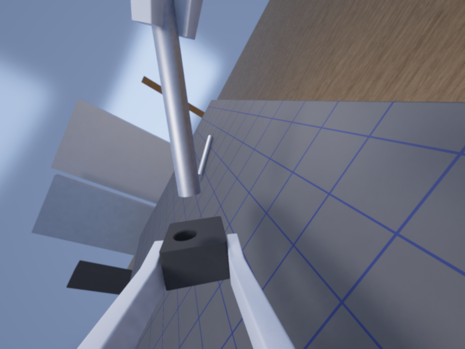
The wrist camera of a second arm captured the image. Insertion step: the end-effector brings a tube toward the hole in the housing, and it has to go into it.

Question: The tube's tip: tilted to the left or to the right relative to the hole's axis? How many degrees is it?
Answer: 0 deg

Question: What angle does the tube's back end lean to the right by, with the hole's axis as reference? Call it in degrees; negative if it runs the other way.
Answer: 0

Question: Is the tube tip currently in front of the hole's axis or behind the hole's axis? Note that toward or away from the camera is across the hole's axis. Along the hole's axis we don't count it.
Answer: behind

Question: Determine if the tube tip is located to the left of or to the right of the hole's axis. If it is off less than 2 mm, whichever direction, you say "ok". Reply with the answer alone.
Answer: right

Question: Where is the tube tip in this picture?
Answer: (189, 193)

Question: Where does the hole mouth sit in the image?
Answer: (185, 234)

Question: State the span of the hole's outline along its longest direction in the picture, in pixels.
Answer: 23 px

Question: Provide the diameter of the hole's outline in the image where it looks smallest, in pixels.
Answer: 10 px

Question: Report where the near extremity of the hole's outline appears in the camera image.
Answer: (185, 240)

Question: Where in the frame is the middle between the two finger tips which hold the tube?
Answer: (164, 30)

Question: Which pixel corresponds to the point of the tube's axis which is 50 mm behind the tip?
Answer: (177, 114)

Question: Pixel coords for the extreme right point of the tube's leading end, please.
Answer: (200, 191)

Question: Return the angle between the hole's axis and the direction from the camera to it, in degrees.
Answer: 65 deg

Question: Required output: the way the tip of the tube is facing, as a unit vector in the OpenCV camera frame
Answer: [0.11, 0.98, 0.16]

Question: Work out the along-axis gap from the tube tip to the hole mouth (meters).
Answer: 0.026 m

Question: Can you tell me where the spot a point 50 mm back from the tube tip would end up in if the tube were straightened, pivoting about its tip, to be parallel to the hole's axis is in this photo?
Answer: (178, 114)

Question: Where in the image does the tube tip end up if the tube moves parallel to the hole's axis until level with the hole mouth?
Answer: (195, 230)
